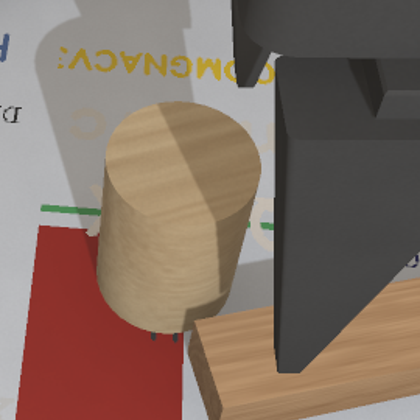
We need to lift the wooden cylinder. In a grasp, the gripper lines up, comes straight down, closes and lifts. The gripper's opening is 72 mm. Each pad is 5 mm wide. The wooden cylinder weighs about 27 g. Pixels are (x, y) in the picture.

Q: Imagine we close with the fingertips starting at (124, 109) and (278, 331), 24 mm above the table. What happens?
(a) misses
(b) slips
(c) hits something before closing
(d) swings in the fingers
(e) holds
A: e
